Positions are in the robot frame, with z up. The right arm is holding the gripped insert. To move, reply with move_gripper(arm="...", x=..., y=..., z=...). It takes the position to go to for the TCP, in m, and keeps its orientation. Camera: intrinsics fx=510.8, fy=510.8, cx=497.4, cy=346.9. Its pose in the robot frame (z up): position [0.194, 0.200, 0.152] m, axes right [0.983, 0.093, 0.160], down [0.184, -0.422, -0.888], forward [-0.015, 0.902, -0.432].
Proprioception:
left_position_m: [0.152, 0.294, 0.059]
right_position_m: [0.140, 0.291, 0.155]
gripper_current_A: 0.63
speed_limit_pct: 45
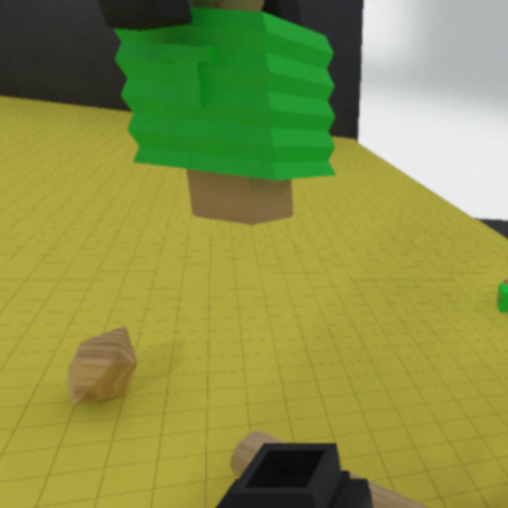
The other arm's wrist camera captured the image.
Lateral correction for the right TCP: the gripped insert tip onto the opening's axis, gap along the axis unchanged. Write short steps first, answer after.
Now at [0.140, 0.291, 0.155]
Move by [-0.002, -0.001, 0.000]
x: 0.140 - 0.002 = 0.138
y: 0.291 - 0.001 = 0.290
z: 0.155 + 0.000 = 0.155
Answer: move_gripper(arm="right", x=0.138, y=0.290, z=0.155)
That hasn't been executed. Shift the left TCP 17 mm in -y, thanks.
move_gripper(arm="left", x=0.152, y=0.277, z=0.059)
